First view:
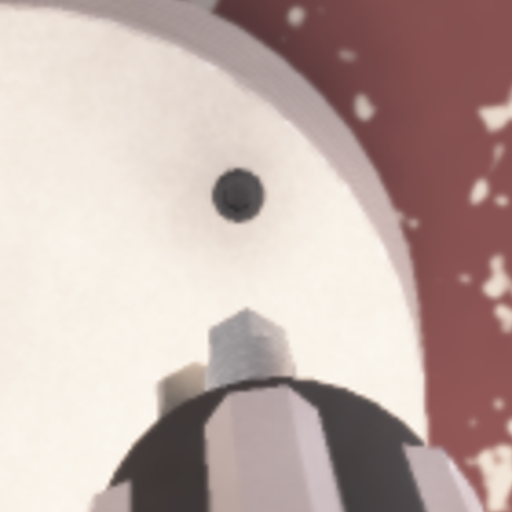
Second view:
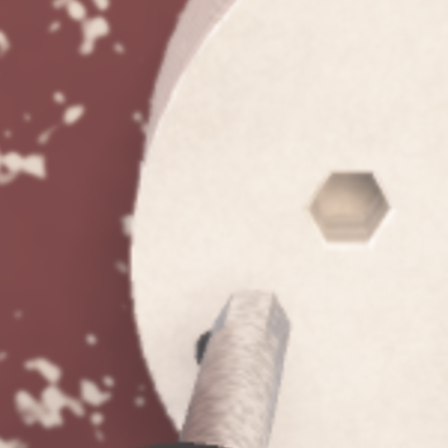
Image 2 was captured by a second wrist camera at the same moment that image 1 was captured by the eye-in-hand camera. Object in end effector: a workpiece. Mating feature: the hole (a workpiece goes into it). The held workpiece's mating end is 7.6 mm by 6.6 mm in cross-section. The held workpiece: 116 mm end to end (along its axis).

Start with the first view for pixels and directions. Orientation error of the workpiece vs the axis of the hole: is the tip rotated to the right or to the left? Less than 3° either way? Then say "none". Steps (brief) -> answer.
Tip at (246, 349)
30 mm back along its center line: (262, 450)
If it were straight, that would be at (223, 454)
The difference has a component of 36.5 px to the right
At about 13.83 px/mm, that's 36.5 / 13.83 = 2.6 mm
Its back end leans asin(2.6 / 30) = 5° that way, so its tip points to the left
=> Left
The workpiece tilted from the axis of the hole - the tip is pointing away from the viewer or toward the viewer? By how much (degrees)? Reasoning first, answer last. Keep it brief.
Tip at (246, 349)
30 mm back along its center line: (262, 450)
If it were straight, that would be at (223, 454)
The difference has a component of 13.5 px toward the viewer
At about 13.21 px/mm, that's 13.5 / 13.21 = 1.0 mm
Its back end leans asin(1.0 / 30) = 2° that way, so its tip points away from the viewer
=> 2° away
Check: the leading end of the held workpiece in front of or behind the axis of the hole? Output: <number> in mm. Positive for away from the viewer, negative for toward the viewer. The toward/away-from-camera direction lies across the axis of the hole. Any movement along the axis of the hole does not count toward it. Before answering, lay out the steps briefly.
The first view: tip at (246, 349), hole at (194, 405)
The second view: tip at (253, 321), hole at (349, 210)
Let g be the gap along the axis, d the offset away from the first view's camera, and s the offset to the right in the first view
s ≈ 3.2 mm
In the first view it looks -5.8 mm out along the axis: 0.29 g + 0.96 d - 0.03 s = -5.8
In the second view it looks 8.7 mm out along the axis: 0.34 g - 0.56 d - 0.75 s = 8.7
Solving: g = 15.3 mm, d = -10.6 mm
=> -10.6
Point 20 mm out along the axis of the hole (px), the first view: (176, 471)
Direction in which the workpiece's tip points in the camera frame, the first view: [-0.07, -0.37, 0.92]
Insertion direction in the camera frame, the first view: [0.02, -0.38, 0.92]
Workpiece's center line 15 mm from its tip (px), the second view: (238, 381)
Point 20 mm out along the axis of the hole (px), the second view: (358, 287)
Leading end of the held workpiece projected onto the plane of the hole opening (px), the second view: (253, 262)
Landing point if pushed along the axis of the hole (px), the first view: (256, 307)
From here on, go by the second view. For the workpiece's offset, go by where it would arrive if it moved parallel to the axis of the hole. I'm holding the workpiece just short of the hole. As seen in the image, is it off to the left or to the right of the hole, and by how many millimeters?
To the left, 10.1 mm
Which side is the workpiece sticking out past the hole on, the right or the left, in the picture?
left
